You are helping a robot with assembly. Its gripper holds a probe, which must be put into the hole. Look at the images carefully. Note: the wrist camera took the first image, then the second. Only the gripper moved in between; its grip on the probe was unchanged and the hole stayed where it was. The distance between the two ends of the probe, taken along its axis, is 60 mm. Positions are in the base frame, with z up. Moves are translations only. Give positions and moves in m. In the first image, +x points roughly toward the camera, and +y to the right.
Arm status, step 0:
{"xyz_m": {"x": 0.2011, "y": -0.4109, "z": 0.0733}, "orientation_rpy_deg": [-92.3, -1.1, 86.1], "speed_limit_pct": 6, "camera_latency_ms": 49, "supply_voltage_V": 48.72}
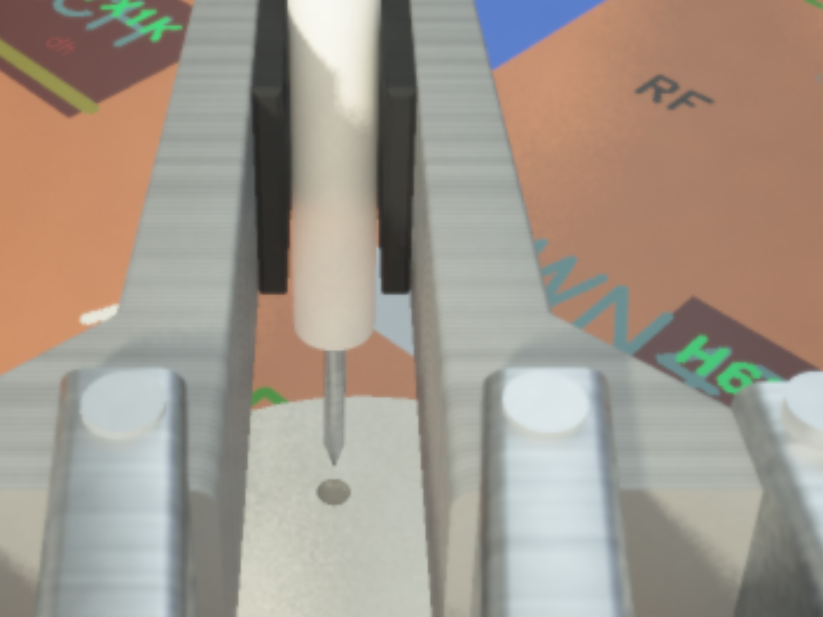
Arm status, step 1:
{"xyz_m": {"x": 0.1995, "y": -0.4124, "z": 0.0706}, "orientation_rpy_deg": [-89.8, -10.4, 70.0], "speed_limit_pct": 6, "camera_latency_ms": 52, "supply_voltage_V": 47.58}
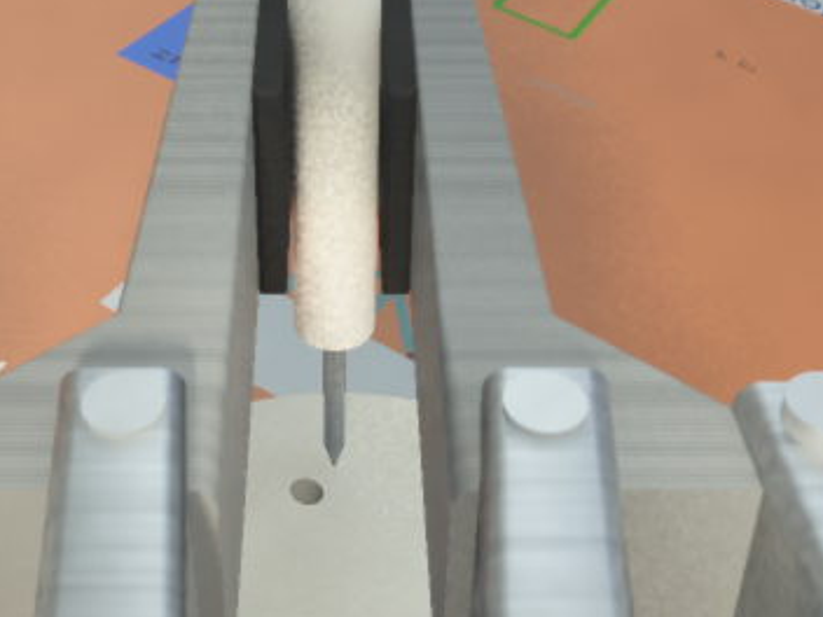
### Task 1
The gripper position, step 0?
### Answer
{"x": 0.2011, "y": -0.4109, "z": 0.0733}
